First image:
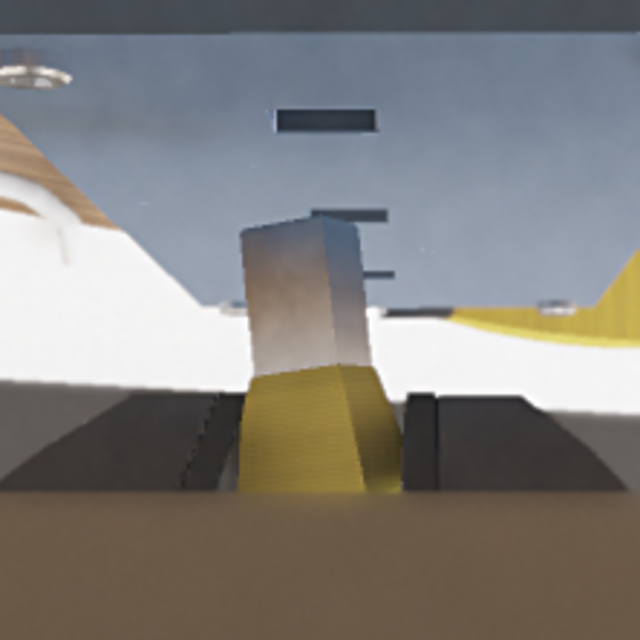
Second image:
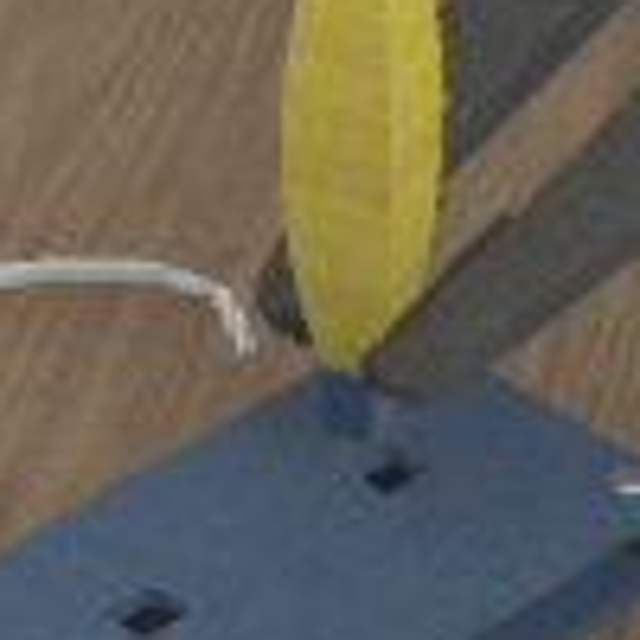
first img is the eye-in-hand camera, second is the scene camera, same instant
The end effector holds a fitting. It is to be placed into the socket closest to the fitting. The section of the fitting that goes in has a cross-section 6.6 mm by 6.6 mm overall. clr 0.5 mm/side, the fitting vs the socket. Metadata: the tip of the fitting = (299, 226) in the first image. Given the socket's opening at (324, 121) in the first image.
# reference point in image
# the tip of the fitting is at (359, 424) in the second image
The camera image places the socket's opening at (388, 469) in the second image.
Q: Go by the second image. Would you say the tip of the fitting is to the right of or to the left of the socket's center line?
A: Left

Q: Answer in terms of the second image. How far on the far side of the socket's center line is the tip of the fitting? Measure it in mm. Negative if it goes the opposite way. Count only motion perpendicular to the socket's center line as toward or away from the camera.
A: 0

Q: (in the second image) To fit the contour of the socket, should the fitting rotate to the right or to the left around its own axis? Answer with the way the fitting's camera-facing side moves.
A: Left

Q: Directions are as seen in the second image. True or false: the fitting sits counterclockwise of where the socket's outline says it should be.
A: True.

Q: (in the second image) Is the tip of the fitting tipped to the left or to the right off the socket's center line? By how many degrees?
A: Left, 4°

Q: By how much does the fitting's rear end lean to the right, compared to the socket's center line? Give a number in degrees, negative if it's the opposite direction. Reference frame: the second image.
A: 4

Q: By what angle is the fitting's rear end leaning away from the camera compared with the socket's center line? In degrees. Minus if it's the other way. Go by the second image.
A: -5

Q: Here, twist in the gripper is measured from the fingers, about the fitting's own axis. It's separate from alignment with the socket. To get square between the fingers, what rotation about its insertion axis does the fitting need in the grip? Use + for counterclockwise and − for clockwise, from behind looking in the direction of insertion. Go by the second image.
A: -21°

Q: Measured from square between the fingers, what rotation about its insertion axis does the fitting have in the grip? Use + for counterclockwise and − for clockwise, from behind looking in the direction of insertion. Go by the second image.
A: 21°

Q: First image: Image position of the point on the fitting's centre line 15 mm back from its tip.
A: (320, 431)

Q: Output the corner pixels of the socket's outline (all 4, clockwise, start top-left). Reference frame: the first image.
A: (268, 110), (373, 109), (376, 132), (276, 133)

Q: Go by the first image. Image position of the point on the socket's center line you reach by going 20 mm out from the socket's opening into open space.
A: (321, 397)

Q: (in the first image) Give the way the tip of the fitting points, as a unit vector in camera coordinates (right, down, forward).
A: [-0.11, -0.97, 0.22]

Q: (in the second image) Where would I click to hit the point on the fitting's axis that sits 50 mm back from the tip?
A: (362, 92)

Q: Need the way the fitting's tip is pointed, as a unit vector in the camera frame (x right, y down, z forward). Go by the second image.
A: [-0.05, 0.63, 0.78]

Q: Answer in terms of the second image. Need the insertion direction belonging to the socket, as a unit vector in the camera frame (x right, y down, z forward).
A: [0.02, 0.69, 0.72]

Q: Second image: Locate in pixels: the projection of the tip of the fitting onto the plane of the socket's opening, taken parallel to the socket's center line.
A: (363, 472)

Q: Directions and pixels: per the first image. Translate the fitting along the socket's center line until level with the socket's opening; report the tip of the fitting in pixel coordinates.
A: (300, 129)

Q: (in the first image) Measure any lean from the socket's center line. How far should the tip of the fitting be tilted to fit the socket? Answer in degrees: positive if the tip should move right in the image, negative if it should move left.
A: +6°

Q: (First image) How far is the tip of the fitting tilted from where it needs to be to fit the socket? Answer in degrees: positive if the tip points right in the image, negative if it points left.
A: -6°

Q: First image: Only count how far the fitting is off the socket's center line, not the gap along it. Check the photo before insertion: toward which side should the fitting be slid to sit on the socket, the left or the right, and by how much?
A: The right, 2 mm
